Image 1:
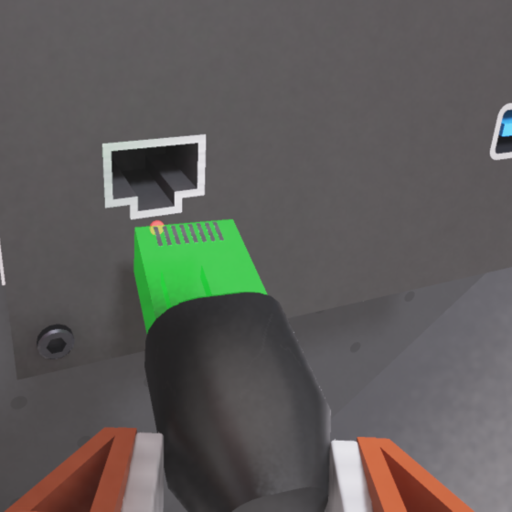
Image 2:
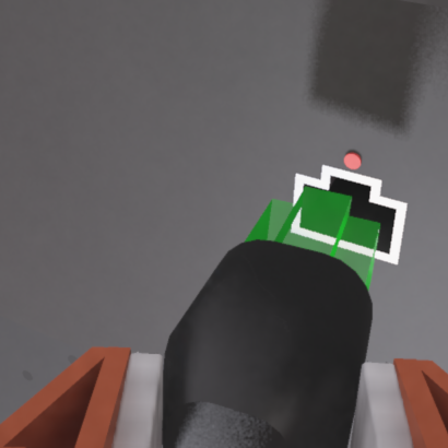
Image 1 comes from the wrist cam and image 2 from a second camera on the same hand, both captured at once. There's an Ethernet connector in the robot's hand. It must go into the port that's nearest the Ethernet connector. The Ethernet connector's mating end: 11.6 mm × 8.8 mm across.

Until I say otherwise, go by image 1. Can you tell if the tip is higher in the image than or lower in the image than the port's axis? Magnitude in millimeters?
5.0 mm lower
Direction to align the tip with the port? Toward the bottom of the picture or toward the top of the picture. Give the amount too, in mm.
5.0 mm up
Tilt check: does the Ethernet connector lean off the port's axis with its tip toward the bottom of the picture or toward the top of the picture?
Up
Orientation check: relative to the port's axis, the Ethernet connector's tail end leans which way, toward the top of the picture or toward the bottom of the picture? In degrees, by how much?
10° down
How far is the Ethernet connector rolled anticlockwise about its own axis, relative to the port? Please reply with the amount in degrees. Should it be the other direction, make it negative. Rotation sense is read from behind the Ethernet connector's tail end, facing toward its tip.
0
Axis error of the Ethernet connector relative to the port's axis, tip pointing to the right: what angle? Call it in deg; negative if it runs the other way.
7
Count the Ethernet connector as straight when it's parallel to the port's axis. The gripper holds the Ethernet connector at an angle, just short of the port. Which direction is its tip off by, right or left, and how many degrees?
Right, 7 degrees
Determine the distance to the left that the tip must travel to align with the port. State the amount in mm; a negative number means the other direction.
-0.3
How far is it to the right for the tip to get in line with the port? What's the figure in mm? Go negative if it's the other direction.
0.3
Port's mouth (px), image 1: (156, 170)
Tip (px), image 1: (182, 244)
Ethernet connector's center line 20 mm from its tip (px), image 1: (227, 380)
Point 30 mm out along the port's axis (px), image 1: (251, 288)
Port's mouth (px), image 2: (346, 218)
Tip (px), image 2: (321, 237)
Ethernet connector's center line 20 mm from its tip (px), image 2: (276, 345)
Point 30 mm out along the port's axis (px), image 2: (249, 403)
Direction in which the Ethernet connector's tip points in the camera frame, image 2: [0.29, -0.18, 0.94]
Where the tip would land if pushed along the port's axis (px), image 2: (351, 184)
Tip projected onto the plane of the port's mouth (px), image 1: (155, 205)
